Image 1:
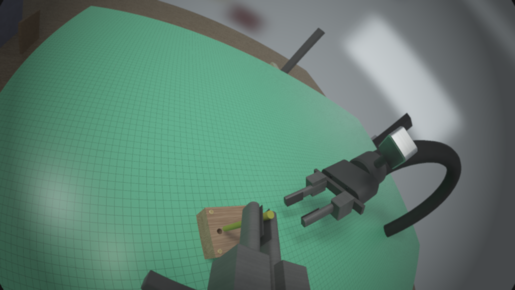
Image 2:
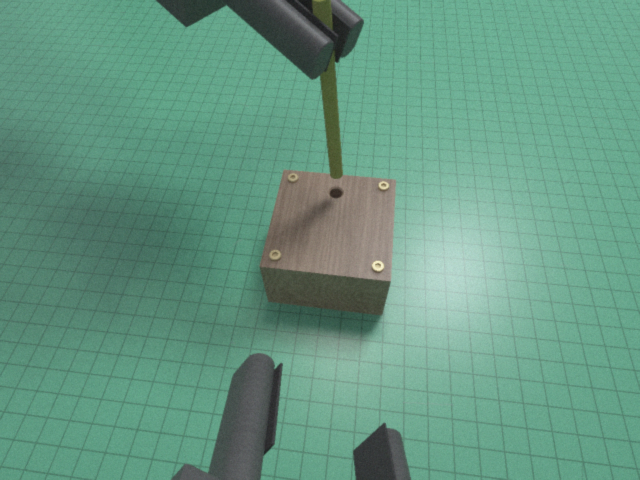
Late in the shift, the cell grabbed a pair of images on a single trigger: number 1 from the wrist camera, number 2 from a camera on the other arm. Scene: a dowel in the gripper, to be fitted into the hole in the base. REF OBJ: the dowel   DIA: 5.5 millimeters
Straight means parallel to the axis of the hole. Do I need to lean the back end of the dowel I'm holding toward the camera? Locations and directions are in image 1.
No.
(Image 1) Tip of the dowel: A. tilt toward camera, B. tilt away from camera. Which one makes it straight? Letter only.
A
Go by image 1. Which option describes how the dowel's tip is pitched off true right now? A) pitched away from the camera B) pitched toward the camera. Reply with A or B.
A
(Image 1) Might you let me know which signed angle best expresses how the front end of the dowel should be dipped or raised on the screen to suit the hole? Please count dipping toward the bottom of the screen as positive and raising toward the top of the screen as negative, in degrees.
+4°
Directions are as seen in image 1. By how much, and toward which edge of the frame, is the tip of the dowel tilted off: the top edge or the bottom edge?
4° toward the top edge
